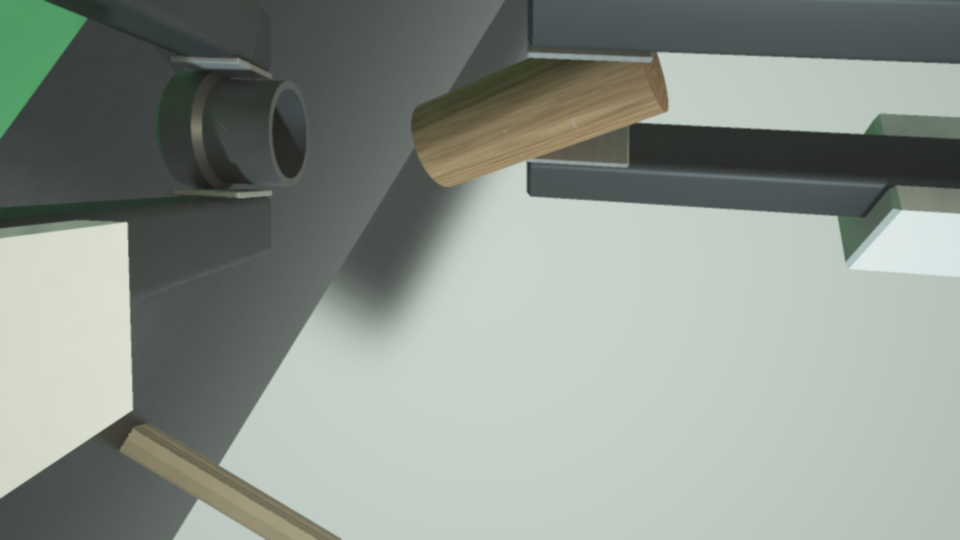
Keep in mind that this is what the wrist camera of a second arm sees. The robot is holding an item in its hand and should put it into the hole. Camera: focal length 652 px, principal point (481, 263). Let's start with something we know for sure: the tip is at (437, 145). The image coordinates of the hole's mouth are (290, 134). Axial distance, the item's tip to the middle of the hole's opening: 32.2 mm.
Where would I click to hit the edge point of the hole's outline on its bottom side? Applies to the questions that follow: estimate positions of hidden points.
(291, 178)

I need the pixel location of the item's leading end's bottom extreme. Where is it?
(448, 187)

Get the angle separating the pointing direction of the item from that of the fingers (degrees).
29

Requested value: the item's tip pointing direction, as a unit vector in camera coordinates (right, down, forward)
[-0.85, 0.23, 0.47]

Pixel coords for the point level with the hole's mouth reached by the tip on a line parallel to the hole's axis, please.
(293, 140)

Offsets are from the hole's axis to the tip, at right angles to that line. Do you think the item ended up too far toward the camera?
No

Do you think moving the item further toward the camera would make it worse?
No

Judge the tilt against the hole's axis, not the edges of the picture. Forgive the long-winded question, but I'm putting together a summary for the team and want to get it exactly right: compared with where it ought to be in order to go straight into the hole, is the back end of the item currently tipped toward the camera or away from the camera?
Toward

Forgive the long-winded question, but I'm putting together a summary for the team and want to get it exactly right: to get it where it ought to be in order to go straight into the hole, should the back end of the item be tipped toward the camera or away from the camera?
Away

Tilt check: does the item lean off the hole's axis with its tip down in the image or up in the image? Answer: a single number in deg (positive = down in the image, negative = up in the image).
20
